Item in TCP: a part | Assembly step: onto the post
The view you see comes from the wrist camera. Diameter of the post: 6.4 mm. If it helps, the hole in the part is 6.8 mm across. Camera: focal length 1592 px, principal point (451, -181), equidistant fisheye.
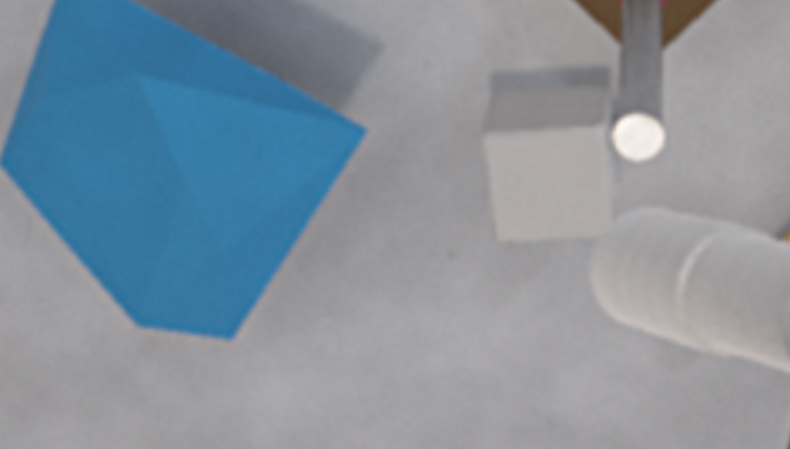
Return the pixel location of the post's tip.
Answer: (638, 137)

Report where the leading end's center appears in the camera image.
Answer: (643, 266)

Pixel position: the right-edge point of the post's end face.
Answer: (662, 137)

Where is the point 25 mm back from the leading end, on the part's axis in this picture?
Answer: (759, 298)

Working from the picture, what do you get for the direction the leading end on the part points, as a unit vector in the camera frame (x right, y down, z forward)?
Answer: [-0.35, 0.12, 0.93]

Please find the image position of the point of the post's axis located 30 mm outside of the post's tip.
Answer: (634, 244)

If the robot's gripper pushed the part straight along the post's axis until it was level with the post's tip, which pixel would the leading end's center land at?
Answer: (646, 147)

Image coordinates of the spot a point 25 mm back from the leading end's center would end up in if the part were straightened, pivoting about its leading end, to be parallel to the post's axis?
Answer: (639, 386)

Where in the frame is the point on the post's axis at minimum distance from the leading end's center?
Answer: (633, 254)

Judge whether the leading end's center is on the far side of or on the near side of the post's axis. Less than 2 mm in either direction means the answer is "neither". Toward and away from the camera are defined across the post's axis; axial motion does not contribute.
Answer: neither

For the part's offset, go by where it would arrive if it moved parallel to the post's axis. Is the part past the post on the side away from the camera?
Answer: Yes

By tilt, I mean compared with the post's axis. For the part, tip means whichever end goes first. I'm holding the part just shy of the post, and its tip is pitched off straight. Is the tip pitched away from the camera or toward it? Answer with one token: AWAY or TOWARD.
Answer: AWAY

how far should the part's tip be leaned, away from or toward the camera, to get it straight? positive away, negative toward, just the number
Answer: -21°

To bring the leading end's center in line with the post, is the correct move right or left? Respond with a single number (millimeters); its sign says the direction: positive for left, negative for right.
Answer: +1

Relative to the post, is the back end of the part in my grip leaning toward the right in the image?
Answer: Yes
